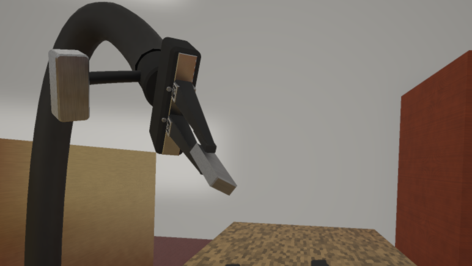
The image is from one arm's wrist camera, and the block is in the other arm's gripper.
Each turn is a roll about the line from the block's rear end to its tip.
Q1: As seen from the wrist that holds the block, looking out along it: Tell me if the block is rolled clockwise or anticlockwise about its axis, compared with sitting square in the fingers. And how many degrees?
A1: anticlockwise, 25°
